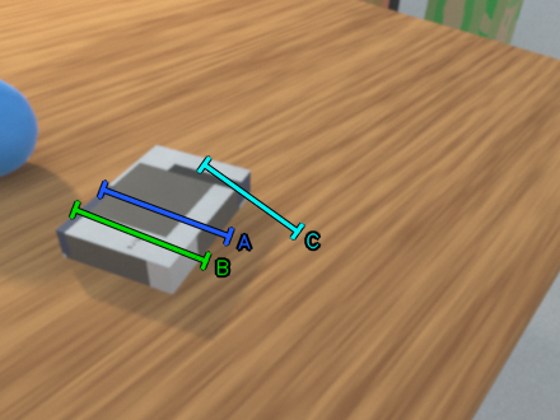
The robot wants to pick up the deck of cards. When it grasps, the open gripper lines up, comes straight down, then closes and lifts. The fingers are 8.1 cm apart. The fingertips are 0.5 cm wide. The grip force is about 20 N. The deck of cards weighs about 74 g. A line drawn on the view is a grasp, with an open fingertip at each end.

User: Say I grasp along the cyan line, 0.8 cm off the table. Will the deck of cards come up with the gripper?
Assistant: No
